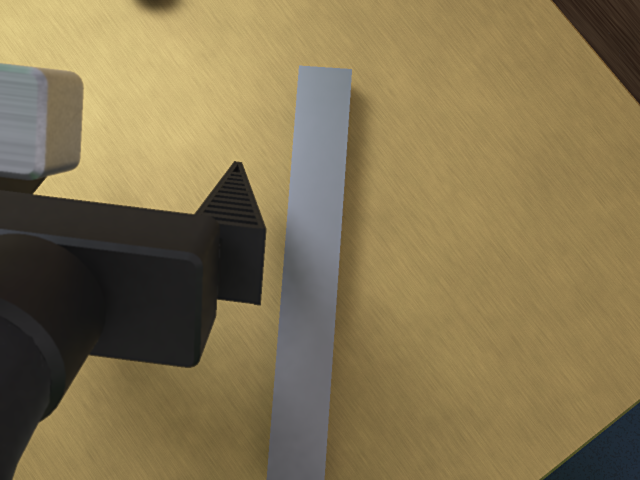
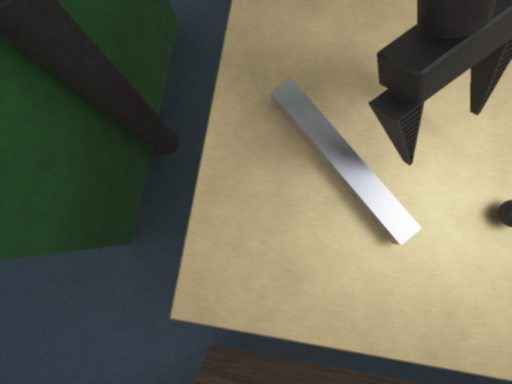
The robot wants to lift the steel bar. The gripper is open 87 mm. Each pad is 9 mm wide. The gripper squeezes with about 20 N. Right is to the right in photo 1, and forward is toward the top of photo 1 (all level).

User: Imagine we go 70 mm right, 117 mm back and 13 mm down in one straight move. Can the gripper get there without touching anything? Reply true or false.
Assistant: true
